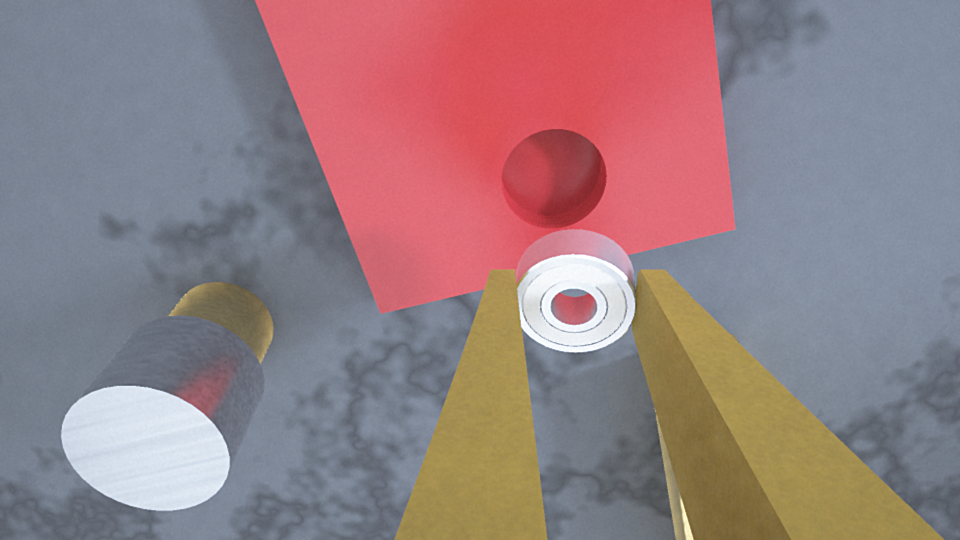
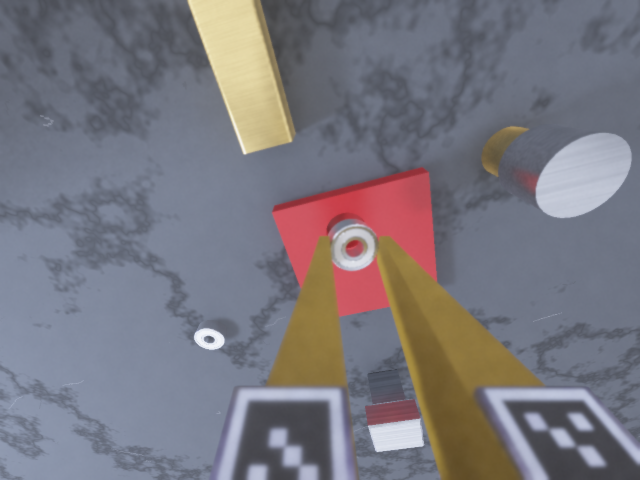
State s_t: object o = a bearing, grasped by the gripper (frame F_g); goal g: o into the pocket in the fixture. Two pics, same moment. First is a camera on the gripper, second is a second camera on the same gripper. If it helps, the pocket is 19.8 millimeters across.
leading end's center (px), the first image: (574,279)
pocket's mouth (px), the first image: (553,180)
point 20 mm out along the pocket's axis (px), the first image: (565,223)
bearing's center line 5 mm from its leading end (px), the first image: (573,297)
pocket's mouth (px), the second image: (346,231)
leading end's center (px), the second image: (349,241)
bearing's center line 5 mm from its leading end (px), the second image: (353,246)
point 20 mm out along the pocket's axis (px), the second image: (351,253)
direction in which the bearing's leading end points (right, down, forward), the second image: [-0.12, -0.36, 0.92]
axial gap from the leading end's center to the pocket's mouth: 23.9 mm
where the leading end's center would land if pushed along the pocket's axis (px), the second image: (344,216)
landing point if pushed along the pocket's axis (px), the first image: (559,219)
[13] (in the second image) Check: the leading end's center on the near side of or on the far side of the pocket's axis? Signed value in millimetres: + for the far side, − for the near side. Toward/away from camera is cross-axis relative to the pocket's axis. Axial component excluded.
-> -8.1
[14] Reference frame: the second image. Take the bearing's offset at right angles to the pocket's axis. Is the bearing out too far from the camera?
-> No
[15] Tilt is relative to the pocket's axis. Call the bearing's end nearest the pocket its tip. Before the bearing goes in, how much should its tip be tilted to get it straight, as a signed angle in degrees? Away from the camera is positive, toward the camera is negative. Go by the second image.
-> -6°
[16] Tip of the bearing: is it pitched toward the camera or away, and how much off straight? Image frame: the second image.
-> Away, 6°
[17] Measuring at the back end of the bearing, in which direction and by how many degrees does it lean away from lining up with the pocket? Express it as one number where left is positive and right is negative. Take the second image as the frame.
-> -9°
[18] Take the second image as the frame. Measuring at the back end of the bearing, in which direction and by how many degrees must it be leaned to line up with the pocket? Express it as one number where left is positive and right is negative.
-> +9°
